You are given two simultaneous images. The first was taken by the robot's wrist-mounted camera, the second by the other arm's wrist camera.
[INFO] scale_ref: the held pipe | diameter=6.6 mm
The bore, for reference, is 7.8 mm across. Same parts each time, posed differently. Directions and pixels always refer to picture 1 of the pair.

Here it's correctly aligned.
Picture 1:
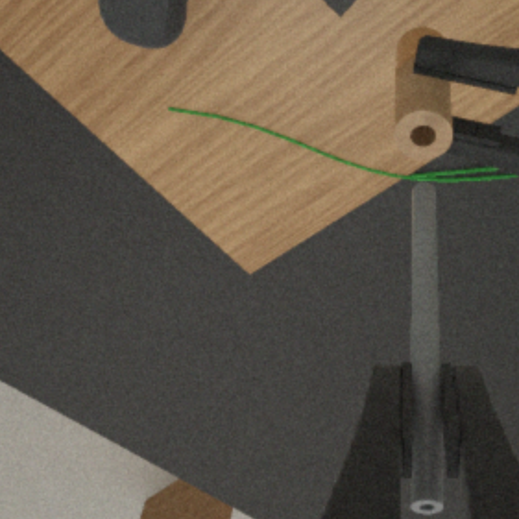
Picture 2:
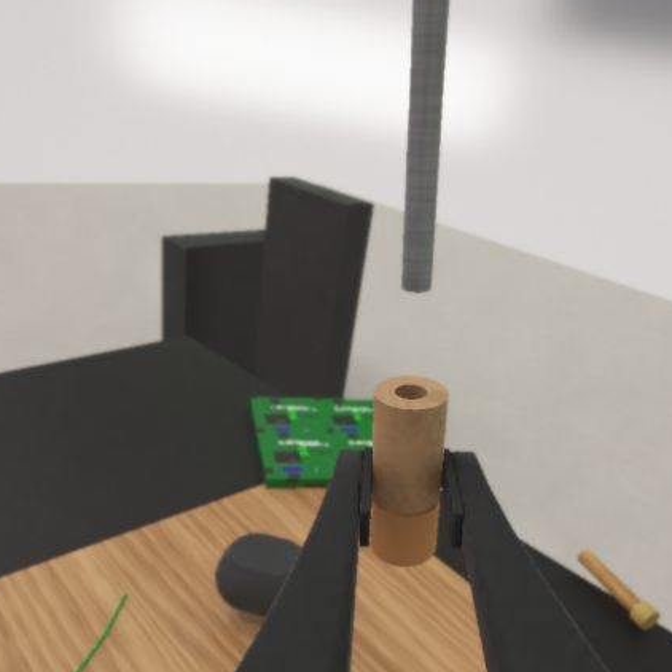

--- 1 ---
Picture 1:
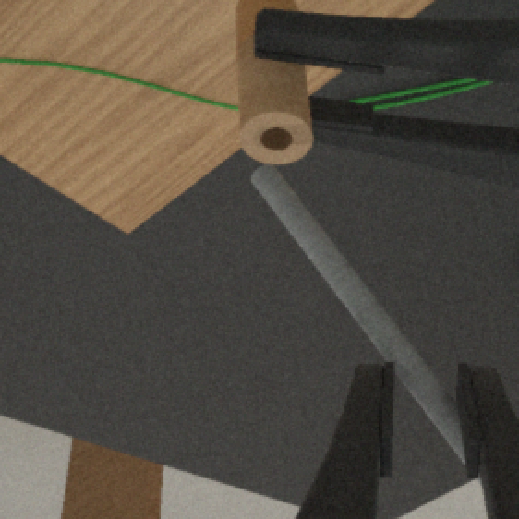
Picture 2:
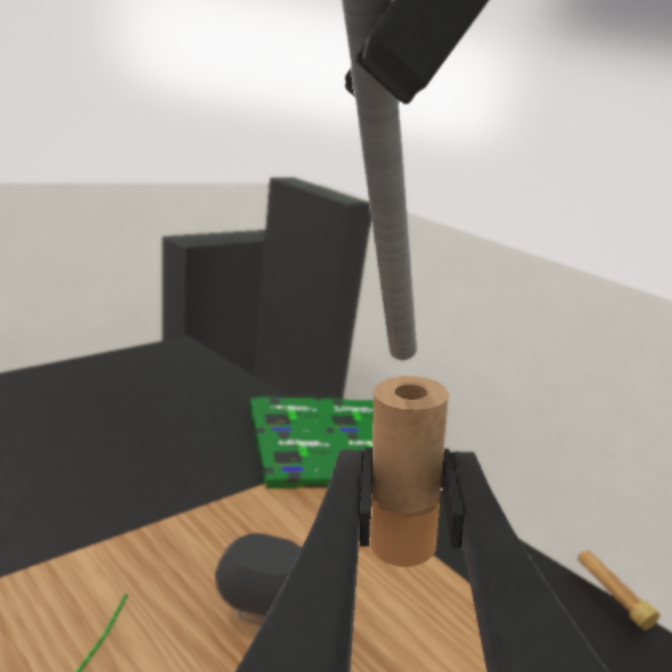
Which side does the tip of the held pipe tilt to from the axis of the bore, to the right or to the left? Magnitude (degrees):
Left, 30°
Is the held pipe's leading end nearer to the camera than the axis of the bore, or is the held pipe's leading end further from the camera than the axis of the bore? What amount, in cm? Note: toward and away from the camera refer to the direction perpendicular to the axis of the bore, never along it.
Further, 0.19 cm
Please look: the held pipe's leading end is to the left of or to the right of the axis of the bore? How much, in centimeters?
Left, 0.39 cm
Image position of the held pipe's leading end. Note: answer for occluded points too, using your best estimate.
(262, 173)

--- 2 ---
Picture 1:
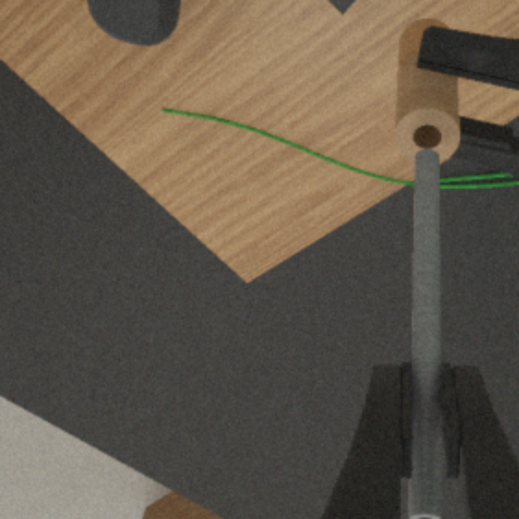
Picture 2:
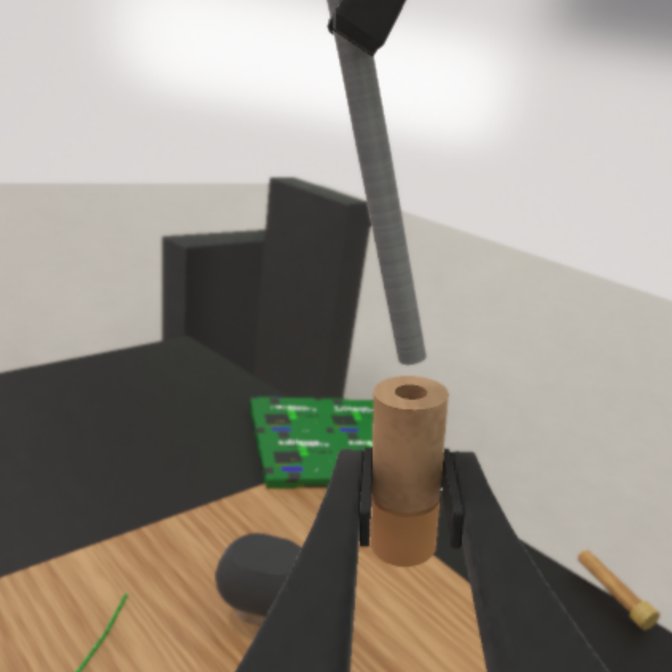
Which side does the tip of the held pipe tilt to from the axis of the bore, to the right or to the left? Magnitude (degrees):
0°
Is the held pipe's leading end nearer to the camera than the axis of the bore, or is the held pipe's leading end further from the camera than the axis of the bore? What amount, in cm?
Further, 0.01 cm
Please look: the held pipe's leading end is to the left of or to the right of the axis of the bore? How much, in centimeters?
0.00 cm
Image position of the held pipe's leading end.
(427, 157)

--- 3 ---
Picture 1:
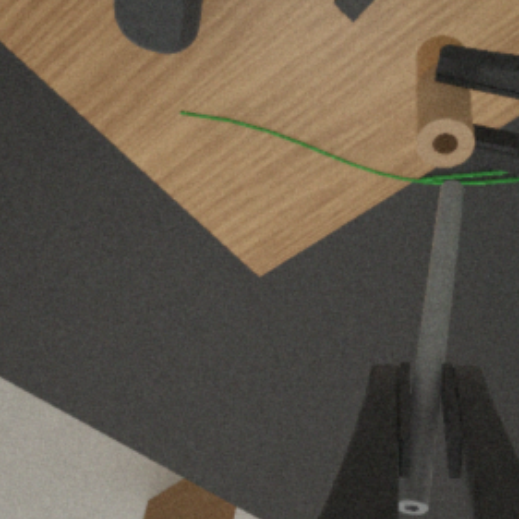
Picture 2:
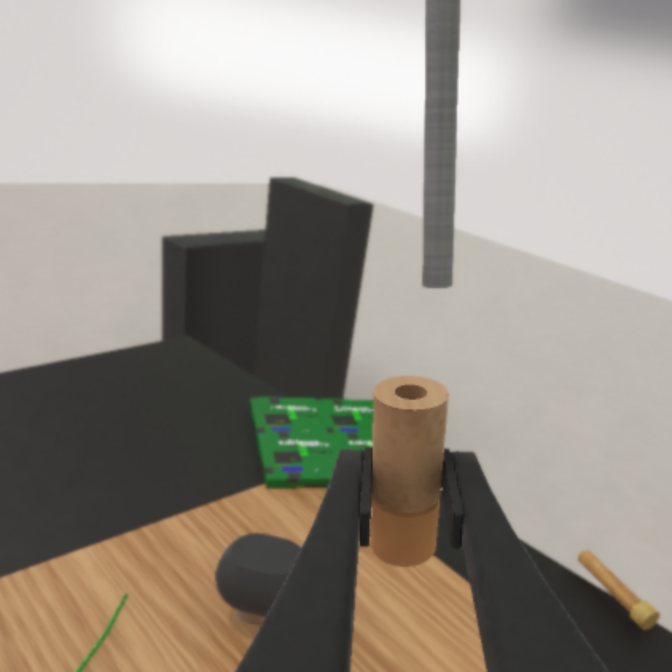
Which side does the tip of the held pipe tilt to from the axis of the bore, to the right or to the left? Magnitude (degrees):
Right, 7°
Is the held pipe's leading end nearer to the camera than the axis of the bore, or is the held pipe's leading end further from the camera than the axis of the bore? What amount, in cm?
Nearer, 0.42 cm
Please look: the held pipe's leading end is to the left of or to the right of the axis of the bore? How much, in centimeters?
Right, 0.15 cm
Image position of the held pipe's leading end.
(452, 189)
